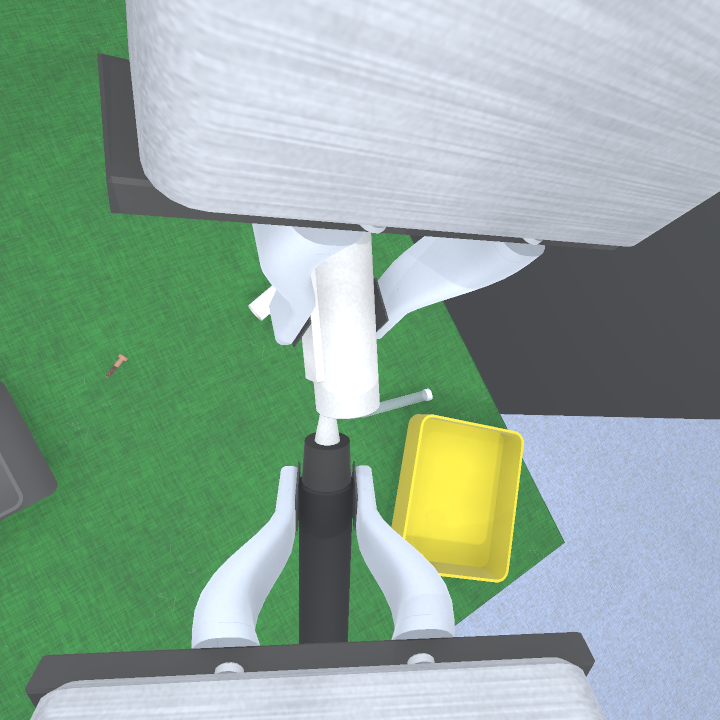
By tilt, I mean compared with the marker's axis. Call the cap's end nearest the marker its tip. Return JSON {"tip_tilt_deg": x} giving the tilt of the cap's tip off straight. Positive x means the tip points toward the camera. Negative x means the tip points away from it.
{"tip_tilt_deg": -2}

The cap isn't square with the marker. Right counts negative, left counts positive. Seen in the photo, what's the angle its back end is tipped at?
6°

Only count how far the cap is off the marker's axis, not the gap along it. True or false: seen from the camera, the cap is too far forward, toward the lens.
False

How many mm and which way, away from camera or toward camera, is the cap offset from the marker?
2.8 mm away from the camera.

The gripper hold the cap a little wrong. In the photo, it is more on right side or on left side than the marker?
Right side

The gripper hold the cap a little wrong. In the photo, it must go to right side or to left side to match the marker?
Left side

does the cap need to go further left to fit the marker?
yes
